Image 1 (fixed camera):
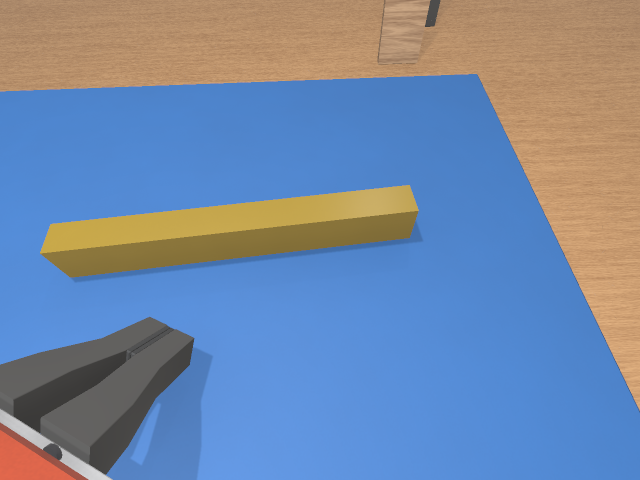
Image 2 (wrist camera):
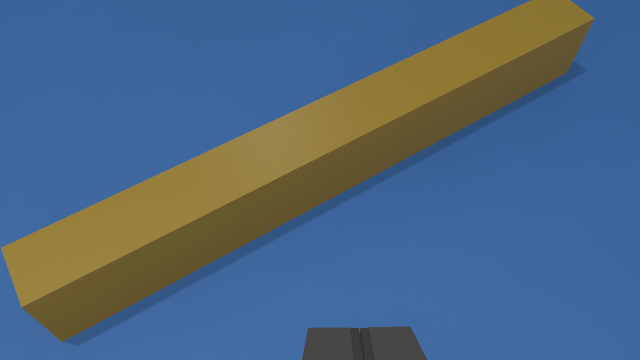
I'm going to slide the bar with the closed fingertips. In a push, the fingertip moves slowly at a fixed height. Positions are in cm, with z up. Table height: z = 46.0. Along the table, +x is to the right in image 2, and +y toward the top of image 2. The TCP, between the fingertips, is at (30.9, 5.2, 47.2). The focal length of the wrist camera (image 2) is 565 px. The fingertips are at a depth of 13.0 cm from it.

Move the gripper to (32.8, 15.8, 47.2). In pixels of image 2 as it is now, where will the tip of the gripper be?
(404, 39)

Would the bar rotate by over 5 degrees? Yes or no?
Yes

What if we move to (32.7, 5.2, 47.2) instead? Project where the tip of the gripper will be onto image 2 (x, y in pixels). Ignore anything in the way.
(437, 354)

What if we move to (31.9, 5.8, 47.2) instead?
(403, 332)

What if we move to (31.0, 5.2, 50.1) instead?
(373, 308)

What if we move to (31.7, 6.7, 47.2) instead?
(390, 295)

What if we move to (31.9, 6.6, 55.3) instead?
(478, 47)
